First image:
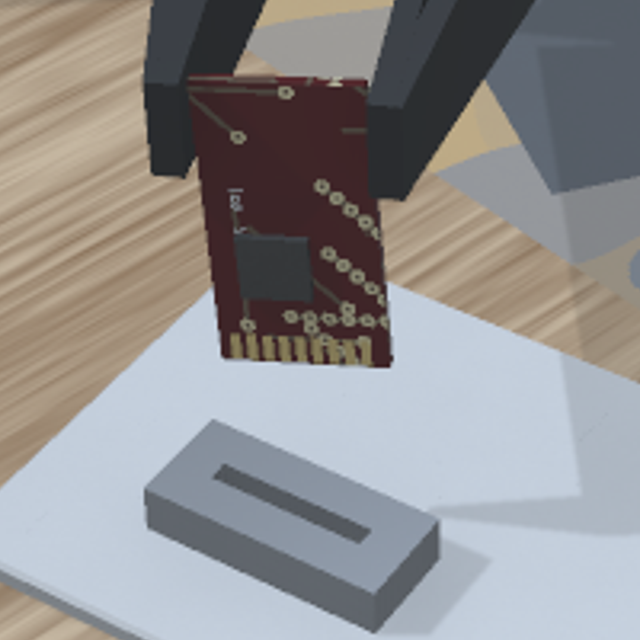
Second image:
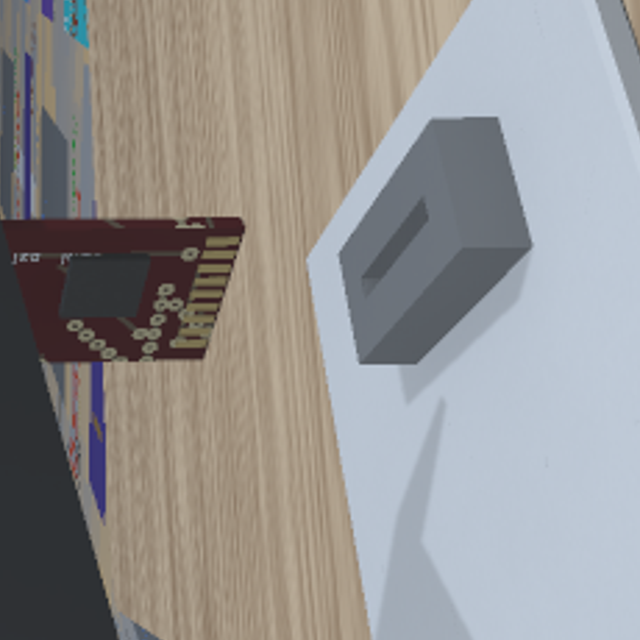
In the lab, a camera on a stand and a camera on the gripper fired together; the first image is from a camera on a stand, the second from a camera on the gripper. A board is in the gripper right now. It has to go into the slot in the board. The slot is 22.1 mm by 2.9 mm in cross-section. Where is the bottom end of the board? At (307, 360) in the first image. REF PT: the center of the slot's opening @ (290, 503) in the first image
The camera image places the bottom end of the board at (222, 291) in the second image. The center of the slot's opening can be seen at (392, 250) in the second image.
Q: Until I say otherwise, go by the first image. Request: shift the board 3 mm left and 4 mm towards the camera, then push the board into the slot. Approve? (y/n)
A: No. Tilt the board's back end 3.2° right and 6.2° towards the camera, pivoting on its leading end. Roll it 21.7° clockwise, as seen from its back end. Then make that move, and push it straight in.
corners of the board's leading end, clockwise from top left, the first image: (225, 352), (393, 361), (390, 369), (222, 360)
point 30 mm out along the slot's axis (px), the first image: (282, 320)
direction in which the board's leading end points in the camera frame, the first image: [0.07, 0.84, 0.54]
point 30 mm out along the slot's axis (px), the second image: (127, 252)
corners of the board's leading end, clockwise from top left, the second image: (242, 217), (246, 227), (204, 359), (200, 349)
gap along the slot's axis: 20 mm
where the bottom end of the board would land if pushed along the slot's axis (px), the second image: (400, 290)
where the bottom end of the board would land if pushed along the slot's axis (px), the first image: (312, 479)
